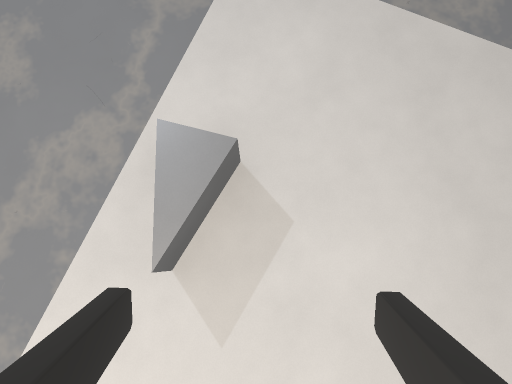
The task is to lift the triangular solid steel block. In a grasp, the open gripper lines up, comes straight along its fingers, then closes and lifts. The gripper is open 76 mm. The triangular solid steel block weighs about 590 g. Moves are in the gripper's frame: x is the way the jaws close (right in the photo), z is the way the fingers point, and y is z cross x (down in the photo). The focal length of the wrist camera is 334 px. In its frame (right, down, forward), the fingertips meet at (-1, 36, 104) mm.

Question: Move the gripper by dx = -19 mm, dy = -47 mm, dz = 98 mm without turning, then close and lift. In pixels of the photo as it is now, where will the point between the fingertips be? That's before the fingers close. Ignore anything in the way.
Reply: (223, 150)

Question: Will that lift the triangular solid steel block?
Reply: Yes.
